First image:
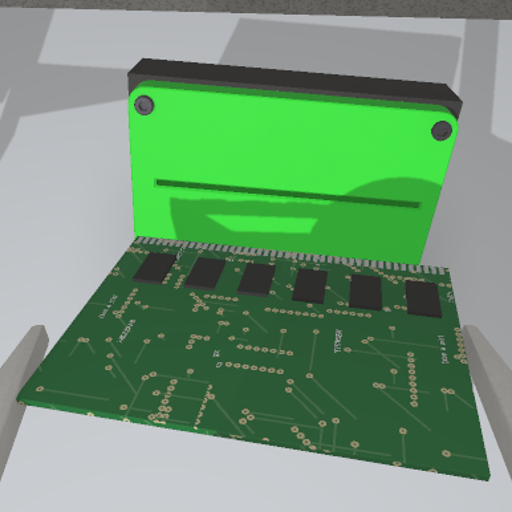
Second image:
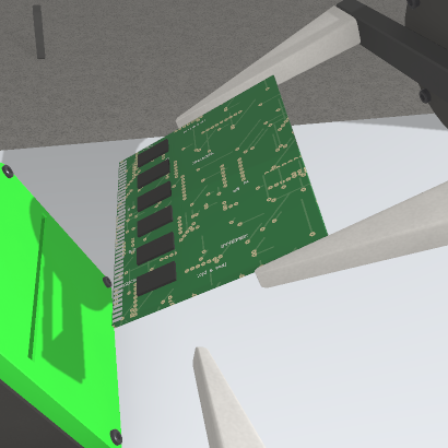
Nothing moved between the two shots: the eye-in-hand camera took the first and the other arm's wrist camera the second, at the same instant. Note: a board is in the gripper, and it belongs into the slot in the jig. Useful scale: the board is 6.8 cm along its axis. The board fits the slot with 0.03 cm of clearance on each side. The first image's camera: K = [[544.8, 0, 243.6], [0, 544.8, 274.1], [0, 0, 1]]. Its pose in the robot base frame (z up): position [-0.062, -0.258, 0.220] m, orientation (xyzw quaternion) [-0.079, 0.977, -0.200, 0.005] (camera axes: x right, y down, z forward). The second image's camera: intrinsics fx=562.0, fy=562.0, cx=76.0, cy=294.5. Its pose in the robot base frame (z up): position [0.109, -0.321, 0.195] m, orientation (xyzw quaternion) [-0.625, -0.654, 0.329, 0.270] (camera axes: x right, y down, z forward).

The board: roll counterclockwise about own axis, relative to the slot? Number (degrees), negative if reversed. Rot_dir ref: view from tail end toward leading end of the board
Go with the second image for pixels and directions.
4

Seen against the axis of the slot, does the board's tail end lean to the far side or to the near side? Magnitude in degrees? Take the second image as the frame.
Near side, 7°

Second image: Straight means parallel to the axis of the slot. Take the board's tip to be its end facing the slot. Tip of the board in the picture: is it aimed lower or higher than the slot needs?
higher
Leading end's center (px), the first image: (285, 253)
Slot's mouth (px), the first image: (287, 194)
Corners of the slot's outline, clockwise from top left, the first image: (160, 180), (415, 203), (413, 208), (160, 186)
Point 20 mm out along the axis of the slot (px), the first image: (287, 222)
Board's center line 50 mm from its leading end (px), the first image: (252, 371)
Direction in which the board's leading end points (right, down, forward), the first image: [0.20, -0.54, 0.82]
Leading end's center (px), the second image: (116, 233)
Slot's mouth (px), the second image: (39, 275)
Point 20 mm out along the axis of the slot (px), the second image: (79, 251)
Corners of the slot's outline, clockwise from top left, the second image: (43, 215), (45, 218), (33, 356), (29, 352)
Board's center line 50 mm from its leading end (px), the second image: (243, 170)
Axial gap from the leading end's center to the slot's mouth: 35.8 mm
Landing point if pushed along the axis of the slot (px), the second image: (41, 278)
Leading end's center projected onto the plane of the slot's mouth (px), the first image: (285, 199)

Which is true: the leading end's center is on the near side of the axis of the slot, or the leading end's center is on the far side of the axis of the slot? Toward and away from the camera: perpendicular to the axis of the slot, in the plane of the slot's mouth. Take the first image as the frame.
Far side
